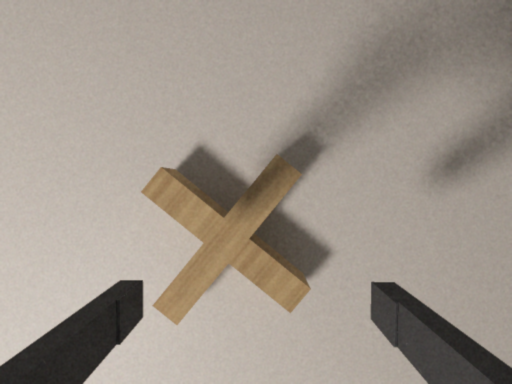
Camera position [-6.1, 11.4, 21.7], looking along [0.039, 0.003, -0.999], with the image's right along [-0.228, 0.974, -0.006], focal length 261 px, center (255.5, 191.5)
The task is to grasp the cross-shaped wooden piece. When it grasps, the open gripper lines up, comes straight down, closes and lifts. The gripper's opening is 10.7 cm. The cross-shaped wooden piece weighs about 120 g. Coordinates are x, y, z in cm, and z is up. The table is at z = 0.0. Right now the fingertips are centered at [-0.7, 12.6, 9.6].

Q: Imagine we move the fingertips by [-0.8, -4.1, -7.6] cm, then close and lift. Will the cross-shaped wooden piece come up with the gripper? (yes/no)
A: yes

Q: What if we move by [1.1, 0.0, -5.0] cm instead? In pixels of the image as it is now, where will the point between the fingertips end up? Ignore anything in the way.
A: [253, 281]

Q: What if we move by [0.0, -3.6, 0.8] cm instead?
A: [178, 288]

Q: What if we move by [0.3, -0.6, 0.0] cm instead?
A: [243, 303]

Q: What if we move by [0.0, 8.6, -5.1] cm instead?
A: [382, 294]

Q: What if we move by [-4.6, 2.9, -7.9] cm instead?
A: [306, 204]

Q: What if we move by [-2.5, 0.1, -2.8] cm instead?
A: [268, 236]

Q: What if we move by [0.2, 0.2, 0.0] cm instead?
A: [260, 304]

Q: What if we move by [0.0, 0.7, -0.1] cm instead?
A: [270, 301]
